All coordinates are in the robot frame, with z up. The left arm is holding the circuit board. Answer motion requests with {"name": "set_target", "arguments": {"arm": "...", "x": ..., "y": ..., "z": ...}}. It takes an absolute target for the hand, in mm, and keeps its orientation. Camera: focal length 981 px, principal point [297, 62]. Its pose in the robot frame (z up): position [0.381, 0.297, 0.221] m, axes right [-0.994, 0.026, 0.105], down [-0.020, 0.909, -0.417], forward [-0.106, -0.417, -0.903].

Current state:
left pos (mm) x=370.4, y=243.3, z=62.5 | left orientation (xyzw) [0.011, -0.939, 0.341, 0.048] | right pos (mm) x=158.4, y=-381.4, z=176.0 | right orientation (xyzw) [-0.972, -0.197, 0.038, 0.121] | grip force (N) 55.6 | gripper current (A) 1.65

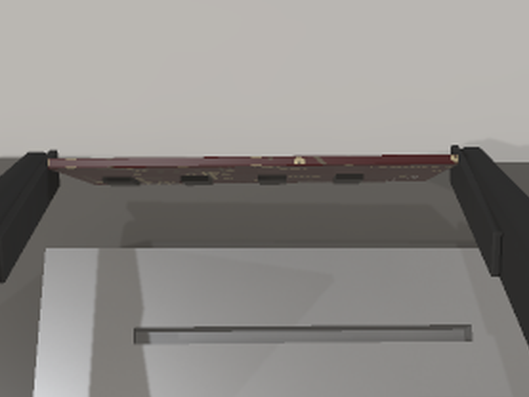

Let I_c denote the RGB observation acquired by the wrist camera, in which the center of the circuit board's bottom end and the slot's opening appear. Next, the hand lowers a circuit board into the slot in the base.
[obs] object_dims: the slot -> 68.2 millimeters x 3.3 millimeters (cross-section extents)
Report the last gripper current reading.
1.65 A
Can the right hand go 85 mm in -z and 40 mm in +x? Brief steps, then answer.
Now at x=158.4, y=-381.4, z=176.0
Move by x=40.0, y=0.0, z=-85.0
x: 158.4 + 40.0 = 198.4
y: -381.4 + 0.0 = -381.4
z: 176.0 - 85.0 = 91.0
Final answer: {"name": "set_target", "arguments": {"arm": "right", "x": 198.4, "y": -381.4, "z": 91.0}}
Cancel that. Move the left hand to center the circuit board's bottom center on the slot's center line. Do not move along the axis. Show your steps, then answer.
Now at x=370.4, y=243.3, z=62.5
Move by x=-9.7, y=29.0, z=0.0
x: 370.4 - 9.7 = 360.7
y: 243.3 + 29.0 = 272.3
z: 62.5 + 0.0 = 62.5
Final answer: {"name": "set_target", "arguments": {"arm": "left", "x": 360.7, "y": 272.3, "z": 62.5}}
